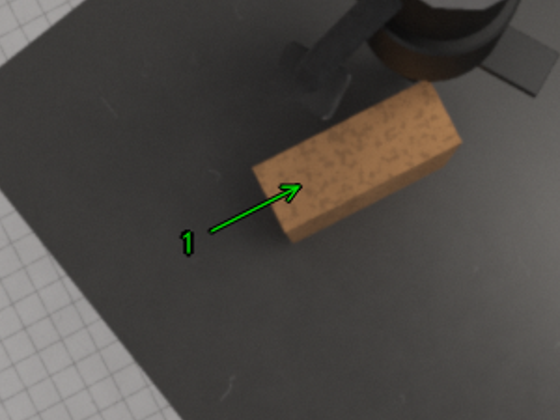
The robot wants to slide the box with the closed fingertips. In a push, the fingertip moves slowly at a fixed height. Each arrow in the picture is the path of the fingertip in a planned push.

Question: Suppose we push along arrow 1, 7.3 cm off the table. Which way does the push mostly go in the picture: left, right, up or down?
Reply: right

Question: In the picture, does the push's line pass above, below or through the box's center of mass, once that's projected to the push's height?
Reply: Through it

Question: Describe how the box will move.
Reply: It slides along with almost no turn.
